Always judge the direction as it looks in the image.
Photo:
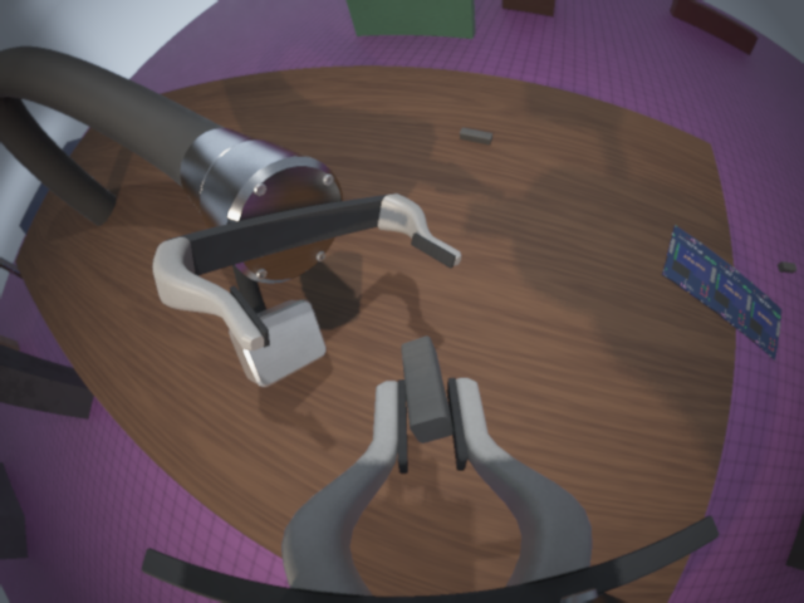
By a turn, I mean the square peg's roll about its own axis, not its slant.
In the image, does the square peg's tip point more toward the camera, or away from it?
away

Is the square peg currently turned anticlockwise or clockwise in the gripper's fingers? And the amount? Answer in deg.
19° anticlockwise
